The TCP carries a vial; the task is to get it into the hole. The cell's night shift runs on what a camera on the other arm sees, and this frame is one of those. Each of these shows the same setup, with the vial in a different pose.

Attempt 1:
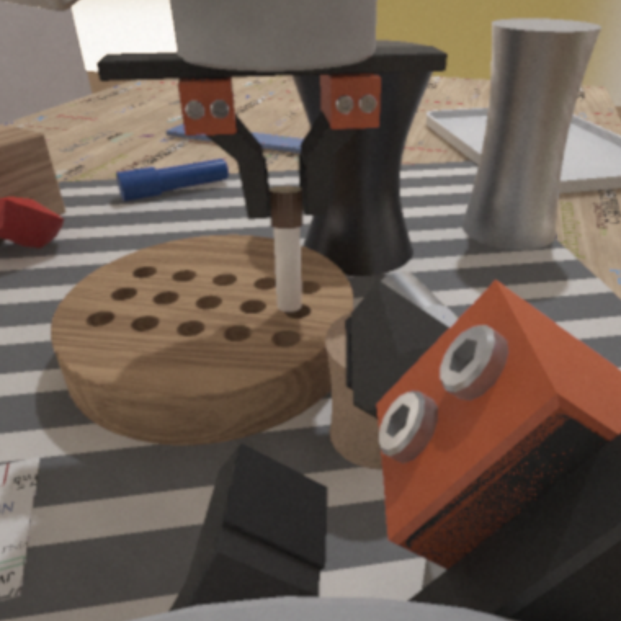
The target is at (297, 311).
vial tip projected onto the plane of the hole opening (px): (289, 311)
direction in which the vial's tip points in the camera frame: [-0.01, 0.91, 0.41]

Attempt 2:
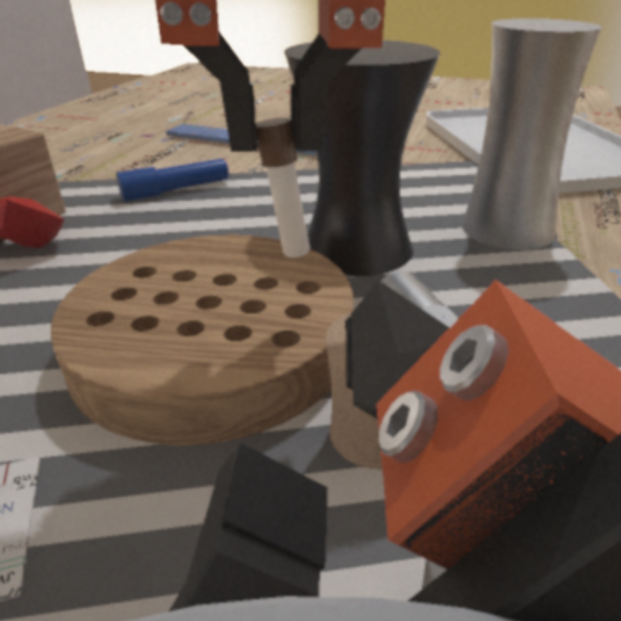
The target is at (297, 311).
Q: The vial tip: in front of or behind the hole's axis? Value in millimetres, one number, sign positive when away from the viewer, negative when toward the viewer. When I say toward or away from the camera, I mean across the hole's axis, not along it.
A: -3
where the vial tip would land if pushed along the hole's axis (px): (299, 315)
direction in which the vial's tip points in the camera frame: [0.13, 0.85, 0.51]

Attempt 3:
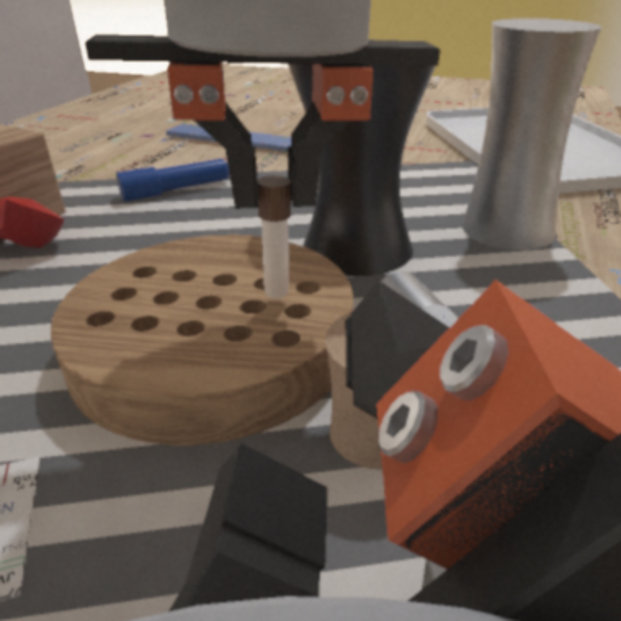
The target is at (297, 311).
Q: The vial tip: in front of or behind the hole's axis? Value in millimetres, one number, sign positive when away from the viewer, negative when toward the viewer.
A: 8
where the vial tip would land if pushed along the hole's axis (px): (277, 302)
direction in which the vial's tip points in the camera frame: [-0.04, 0.84, 0.54]

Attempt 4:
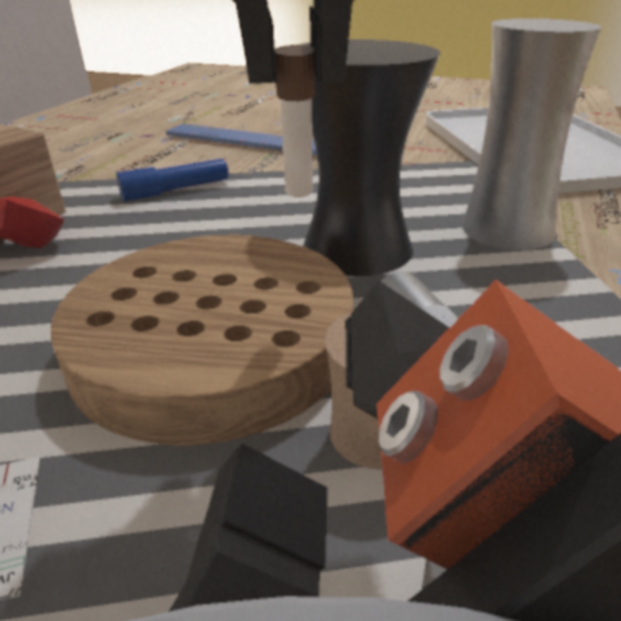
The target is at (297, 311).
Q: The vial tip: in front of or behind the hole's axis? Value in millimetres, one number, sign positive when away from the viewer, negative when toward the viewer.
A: 1
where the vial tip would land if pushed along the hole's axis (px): (304, 309)
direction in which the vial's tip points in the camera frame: [-0.02, 0.77, 0.64]

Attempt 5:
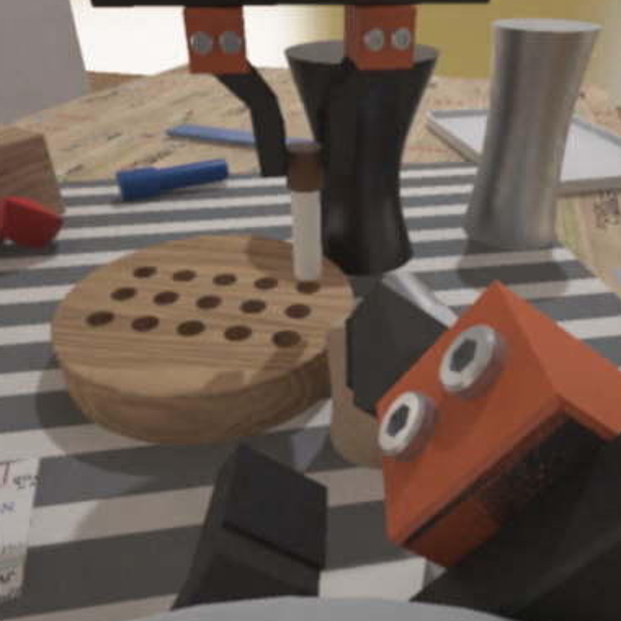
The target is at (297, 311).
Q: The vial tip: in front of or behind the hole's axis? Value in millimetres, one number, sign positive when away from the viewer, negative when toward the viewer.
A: -10
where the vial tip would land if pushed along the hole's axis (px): (309, 323)
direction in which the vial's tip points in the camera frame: [0.00, 0.83, 0.55]

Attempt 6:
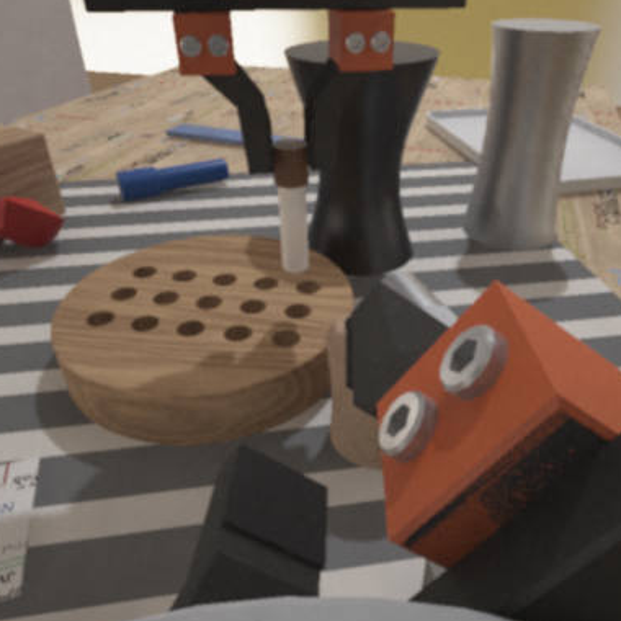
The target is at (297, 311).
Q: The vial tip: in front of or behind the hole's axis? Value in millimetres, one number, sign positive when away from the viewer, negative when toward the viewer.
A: 0
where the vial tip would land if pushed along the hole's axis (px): (297, 311)
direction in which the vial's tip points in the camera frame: [0.00, 0.83, 0.55]

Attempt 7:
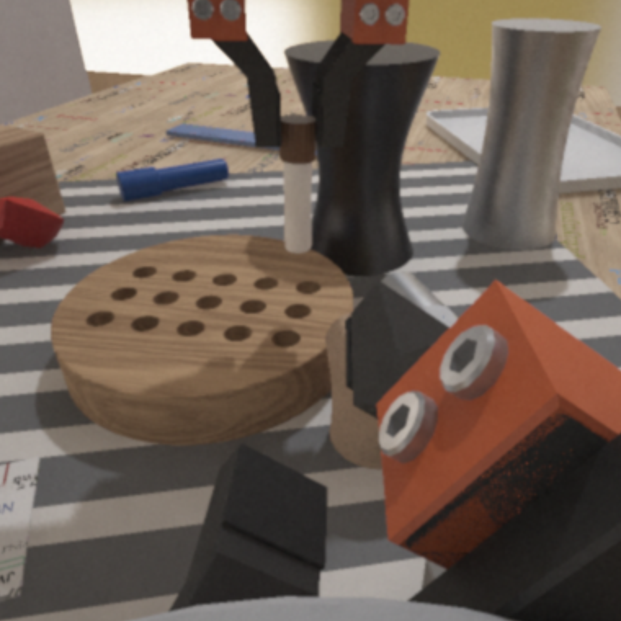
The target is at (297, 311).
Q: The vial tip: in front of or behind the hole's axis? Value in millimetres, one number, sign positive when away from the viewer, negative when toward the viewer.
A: 1
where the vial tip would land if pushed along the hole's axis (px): (300, 310)
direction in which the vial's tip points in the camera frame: [-0.04, 0.84, 0.53]

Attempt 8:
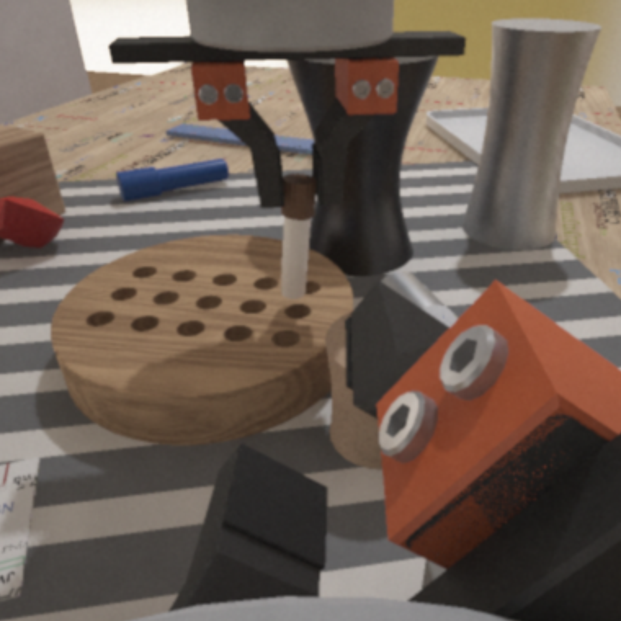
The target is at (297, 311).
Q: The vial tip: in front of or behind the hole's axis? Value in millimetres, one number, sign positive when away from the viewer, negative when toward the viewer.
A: 3
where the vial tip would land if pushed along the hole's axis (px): (293, 307)
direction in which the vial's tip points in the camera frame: [-0.10, 0.85, 0.51]
